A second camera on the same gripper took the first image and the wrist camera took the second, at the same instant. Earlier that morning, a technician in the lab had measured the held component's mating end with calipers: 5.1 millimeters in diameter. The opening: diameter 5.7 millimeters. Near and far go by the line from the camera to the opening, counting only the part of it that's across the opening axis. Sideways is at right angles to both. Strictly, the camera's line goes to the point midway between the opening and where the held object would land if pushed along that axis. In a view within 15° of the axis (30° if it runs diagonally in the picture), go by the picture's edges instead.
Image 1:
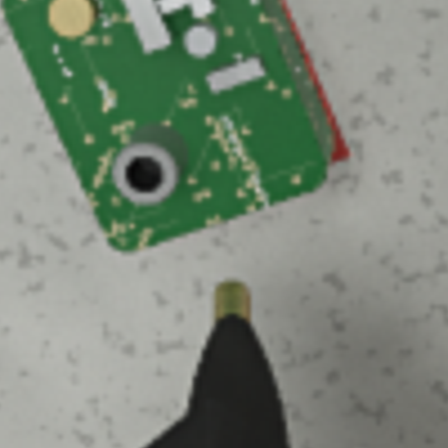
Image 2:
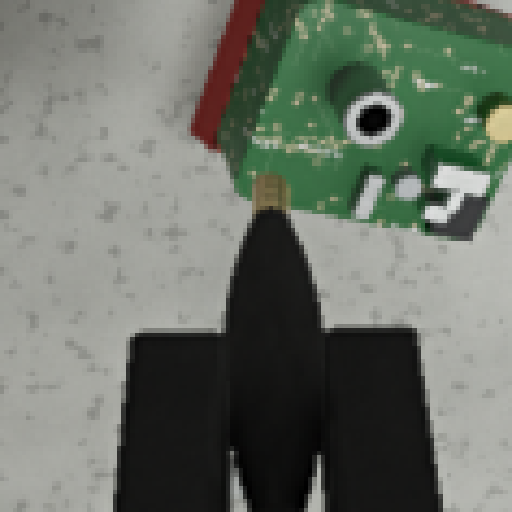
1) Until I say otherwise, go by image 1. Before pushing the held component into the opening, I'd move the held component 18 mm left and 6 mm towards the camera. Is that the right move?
No. Swing the held component's rear end 11.1° left and 4.5° towards the camera, pivoting on its tip. Then make that move, and slide it straight in.
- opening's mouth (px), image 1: (144, 174)
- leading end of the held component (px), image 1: (231, 294)
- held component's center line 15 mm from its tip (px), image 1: (233, 355)
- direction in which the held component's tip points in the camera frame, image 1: [-0.01, -0.58, 0.81]
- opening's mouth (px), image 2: (373, 120)
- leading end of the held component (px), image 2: (269, 187)
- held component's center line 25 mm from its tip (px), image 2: (272, 291)
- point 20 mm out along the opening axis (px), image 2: (413, 187)
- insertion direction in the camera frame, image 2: [-0.22, -0.56, 0.80]
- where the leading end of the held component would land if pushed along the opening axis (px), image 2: (251, 145)
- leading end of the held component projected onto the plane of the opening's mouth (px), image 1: (242, 261)
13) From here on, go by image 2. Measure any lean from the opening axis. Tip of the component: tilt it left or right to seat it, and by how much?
Left by 11.1°
